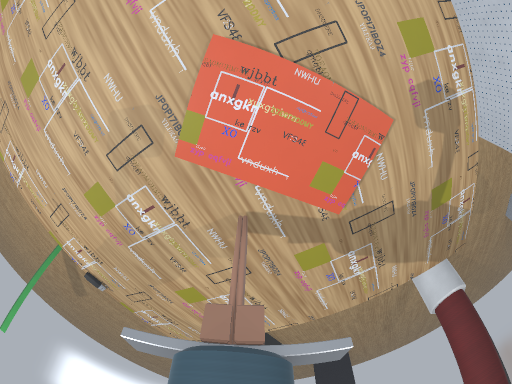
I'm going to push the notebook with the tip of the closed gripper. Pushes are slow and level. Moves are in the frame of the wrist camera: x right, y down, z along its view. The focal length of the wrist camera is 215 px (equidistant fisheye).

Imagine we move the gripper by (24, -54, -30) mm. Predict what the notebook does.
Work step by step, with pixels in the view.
The push goes from (243, 226) to (276, 152).
In the view, it goes mostly up.
The center of mass is at (287, 130).
The push's line passes through the center of mass.
Pushing up, through the center of mass, slides it with almost no turn.
Answer: It slides along with almost no turn.
